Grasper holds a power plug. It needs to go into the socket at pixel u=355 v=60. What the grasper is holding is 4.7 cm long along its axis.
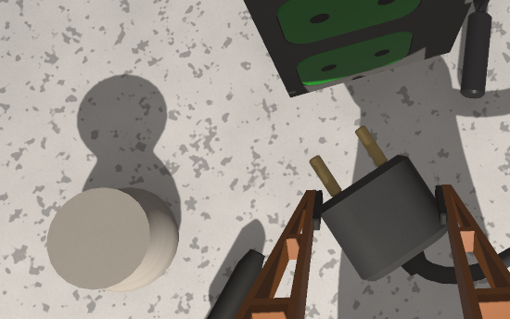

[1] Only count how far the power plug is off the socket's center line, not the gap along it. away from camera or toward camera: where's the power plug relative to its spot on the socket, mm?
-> away from camera, 8.2 mm
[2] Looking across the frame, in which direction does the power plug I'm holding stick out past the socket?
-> To the left.
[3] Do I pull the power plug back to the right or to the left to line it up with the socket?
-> right
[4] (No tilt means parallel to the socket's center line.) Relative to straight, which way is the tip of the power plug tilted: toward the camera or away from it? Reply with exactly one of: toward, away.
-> toward
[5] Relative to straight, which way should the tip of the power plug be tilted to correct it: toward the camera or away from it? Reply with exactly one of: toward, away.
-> away
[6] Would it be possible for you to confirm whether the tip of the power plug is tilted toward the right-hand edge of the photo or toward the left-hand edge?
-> It is tilted toward the left-hand edge.
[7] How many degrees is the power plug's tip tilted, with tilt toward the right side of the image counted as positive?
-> -16.1°
